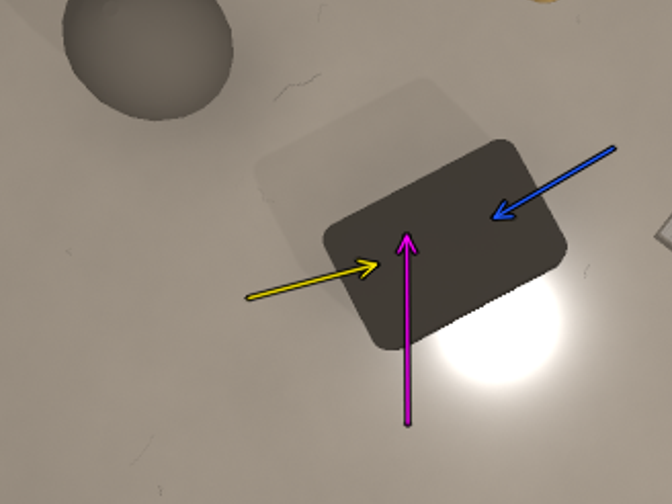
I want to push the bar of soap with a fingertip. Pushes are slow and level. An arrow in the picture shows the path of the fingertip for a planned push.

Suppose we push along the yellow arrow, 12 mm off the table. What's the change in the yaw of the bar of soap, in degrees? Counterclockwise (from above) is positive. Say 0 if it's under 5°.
0
